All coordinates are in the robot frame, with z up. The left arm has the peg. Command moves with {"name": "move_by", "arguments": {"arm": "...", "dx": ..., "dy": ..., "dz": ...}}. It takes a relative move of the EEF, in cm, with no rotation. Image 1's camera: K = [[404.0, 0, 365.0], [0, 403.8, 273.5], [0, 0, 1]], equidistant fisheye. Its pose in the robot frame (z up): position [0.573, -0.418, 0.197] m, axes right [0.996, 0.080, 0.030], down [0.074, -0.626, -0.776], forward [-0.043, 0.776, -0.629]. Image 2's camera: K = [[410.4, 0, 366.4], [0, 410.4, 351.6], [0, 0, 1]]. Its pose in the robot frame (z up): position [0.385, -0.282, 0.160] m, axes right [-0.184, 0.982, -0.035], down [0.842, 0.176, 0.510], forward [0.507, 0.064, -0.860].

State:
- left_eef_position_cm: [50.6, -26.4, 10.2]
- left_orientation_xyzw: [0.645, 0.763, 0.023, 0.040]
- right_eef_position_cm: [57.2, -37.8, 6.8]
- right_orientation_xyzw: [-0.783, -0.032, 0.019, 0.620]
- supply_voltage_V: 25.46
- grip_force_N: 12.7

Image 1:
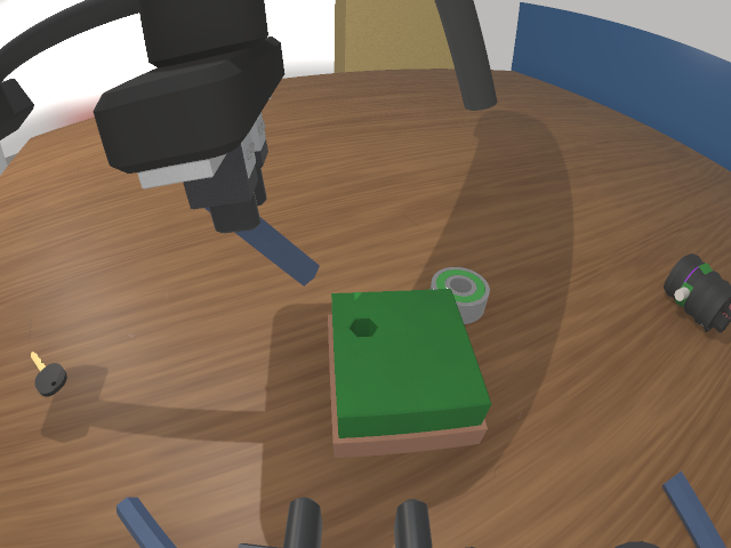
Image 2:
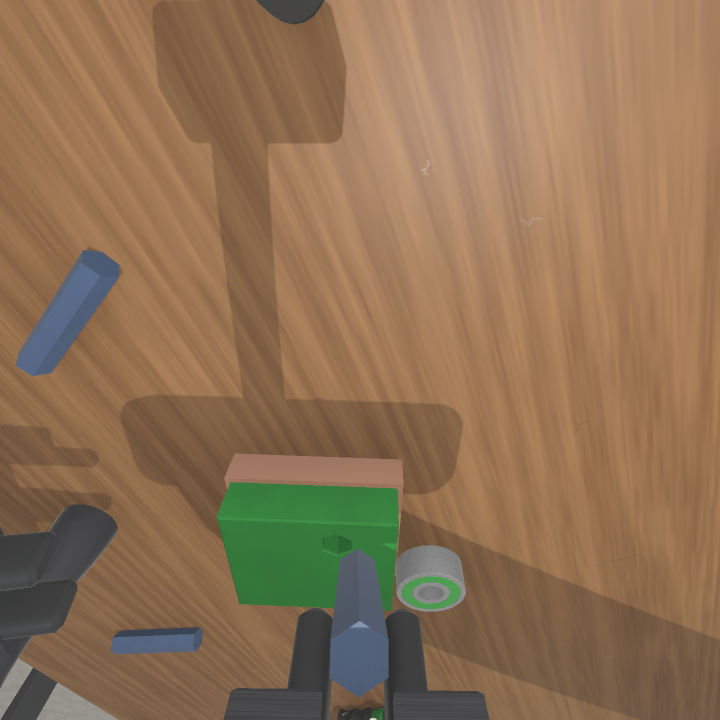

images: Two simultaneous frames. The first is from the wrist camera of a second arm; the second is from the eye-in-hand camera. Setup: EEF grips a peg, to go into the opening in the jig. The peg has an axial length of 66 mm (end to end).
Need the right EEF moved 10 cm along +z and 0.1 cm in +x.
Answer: {"name": "move_by", "arguments": {"arm": "right", "dx": 0.1, "dy": 0.0, "dz": 10.0}}
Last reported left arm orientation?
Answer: [0.645, 0.763, 0.023, 0.040]
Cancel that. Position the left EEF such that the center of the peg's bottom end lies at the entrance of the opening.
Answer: {"name": "move_by", "arguments": {"arm": "left", "dx": 2.9, "dy": -0.6, "dz": -2.8}}
